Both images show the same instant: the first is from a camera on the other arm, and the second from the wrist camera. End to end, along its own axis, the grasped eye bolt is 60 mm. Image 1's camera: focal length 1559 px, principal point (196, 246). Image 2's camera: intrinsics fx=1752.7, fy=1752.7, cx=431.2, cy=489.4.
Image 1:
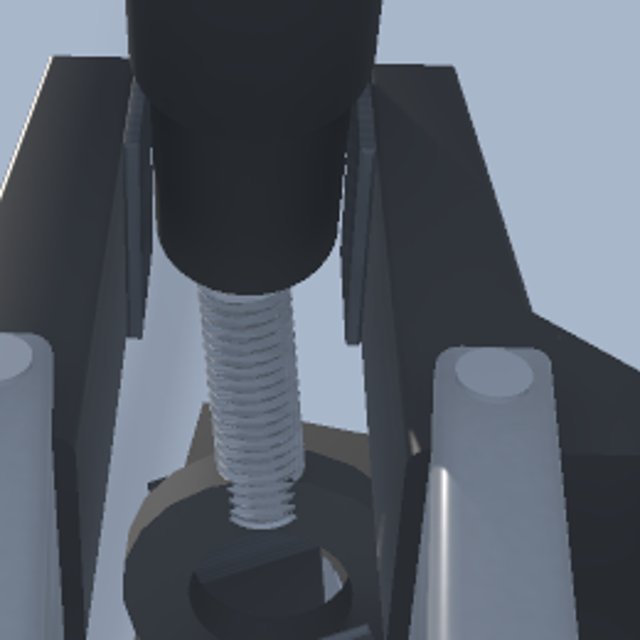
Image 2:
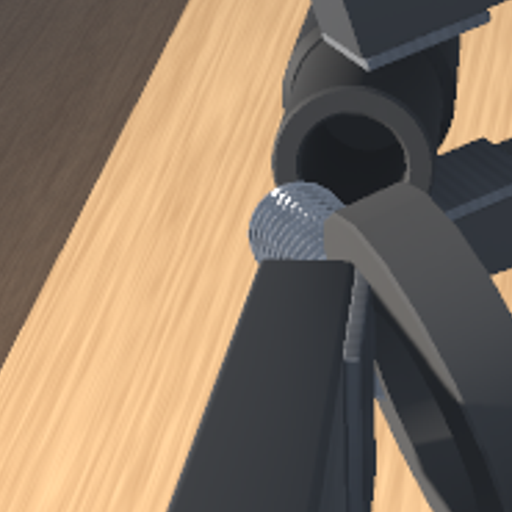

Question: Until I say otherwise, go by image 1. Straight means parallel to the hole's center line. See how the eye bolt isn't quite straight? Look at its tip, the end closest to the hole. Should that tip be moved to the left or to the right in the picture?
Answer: Right

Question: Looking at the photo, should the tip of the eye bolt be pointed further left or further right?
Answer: It should be pointed further right.

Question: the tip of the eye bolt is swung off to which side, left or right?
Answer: left

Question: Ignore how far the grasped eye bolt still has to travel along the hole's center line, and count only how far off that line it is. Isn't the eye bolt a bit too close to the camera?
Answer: No

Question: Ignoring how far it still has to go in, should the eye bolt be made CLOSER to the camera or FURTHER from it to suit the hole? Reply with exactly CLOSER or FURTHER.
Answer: CLOSER

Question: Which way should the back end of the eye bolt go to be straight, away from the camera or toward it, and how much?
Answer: Away from the camera, 22 degrees.

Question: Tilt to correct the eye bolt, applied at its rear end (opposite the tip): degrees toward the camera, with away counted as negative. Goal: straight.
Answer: -22°

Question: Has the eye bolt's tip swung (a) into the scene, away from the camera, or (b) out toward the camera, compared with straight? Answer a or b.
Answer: a
